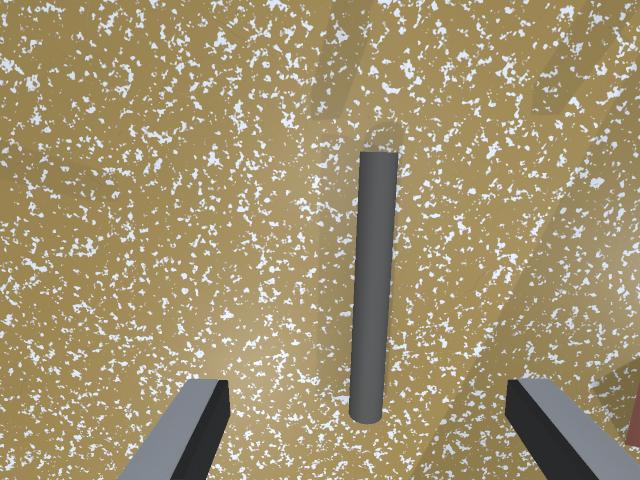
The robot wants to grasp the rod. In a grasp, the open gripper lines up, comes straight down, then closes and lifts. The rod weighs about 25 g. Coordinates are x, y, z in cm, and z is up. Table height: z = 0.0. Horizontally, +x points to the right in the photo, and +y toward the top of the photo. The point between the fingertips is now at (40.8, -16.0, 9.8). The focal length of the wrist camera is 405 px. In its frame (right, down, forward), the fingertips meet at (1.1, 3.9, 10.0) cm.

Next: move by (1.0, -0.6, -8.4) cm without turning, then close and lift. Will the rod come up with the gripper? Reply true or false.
false
